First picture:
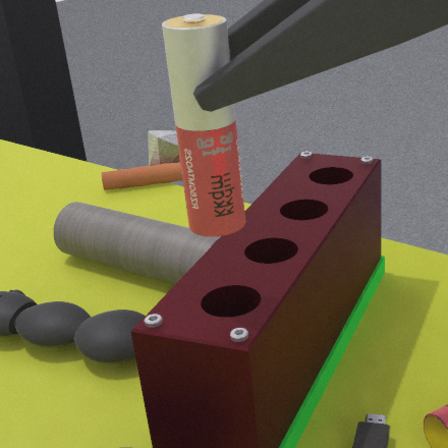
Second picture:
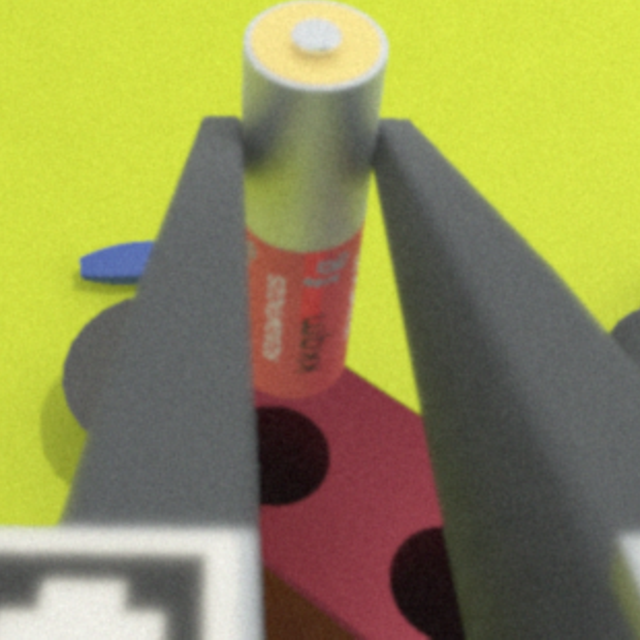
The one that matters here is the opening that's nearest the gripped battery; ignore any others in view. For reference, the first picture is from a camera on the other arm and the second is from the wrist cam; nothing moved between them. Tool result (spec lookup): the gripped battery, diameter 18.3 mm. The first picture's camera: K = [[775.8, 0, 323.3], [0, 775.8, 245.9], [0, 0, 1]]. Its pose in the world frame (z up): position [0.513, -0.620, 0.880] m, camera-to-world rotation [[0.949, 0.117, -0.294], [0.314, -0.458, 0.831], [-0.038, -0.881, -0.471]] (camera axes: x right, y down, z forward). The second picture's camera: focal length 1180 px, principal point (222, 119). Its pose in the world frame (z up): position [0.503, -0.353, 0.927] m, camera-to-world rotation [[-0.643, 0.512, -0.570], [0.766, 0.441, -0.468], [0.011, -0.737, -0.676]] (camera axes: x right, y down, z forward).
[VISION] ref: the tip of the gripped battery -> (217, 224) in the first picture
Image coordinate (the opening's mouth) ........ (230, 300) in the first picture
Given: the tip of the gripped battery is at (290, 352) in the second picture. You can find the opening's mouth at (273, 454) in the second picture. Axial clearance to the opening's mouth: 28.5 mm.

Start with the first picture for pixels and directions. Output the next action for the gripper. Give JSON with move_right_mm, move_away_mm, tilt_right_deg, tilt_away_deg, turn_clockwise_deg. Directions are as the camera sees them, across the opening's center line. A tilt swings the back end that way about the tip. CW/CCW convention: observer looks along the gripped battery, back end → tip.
{"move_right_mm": 1.6, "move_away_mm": -1.3, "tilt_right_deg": 0, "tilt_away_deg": 0, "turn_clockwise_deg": 0}
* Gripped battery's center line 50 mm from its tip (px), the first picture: (200, 72)
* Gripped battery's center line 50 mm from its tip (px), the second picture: (308, 128)
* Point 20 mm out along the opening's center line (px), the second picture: (278, 388)
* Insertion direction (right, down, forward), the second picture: [-0.01, 0.74, 0.68]
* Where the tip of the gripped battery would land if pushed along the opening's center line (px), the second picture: (282, 448)
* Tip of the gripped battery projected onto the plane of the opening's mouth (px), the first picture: (226, 299)
